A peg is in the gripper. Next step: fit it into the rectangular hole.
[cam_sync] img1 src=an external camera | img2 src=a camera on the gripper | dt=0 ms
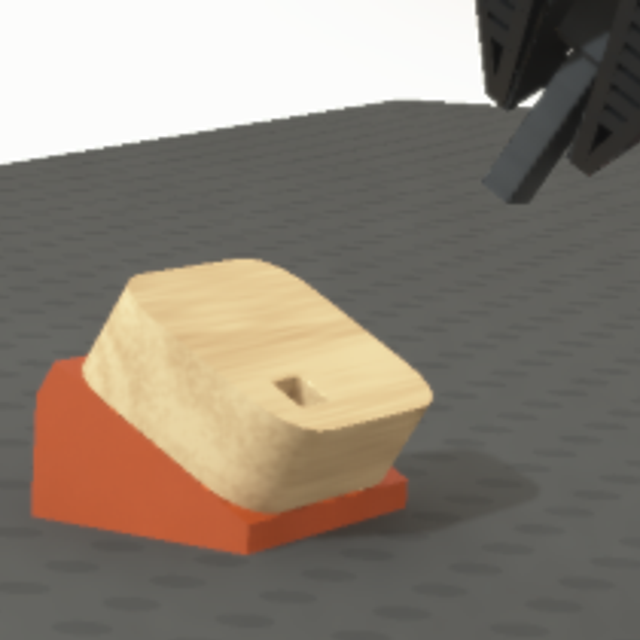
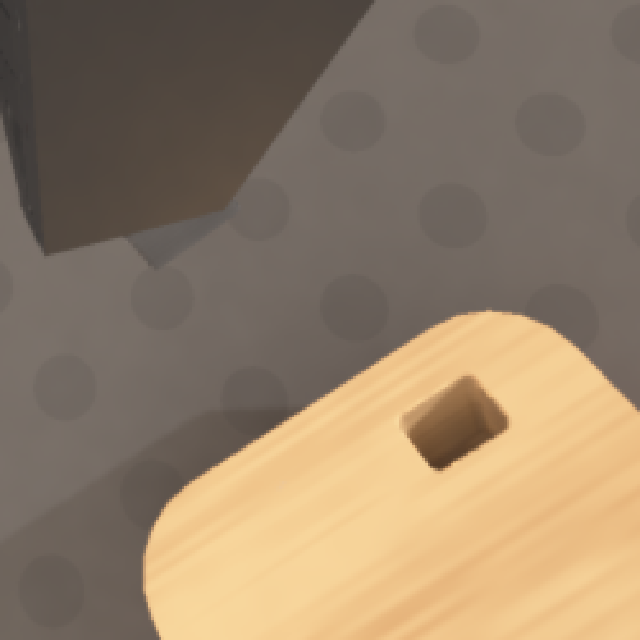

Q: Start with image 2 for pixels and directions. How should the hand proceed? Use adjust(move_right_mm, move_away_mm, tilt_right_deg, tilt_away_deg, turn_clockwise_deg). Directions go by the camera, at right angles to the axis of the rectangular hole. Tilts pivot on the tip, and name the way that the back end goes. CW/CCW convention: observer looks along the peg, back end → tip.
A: adjust(12.2, -5.2, 4, -1, 0)
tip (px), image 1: x=505, y=192
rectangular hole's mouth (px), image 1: x=300, y=391
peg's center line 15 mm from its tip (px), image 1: x=564, y=106
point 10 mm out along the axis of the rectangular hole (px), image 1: x=333, y=336
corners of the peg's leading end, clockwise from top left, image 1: x=479, y=181, x=502, y=181, x=530, y=203, x=507, y=204
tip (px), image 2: x=181, y=216
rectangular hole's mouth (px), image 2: x=452, y=421
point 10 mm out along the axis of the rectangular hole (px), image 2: x=434, y=376
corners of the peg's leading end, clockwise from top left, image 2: x=124, y=223, x=208, y=163, x=242, y=209, x=153, y=272
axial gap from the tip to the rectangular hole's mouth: 39.4 mm
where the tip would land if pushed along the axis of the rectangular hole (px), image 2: x=313, y=425
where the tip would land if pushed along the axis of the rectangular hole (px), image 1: x=371, y=409
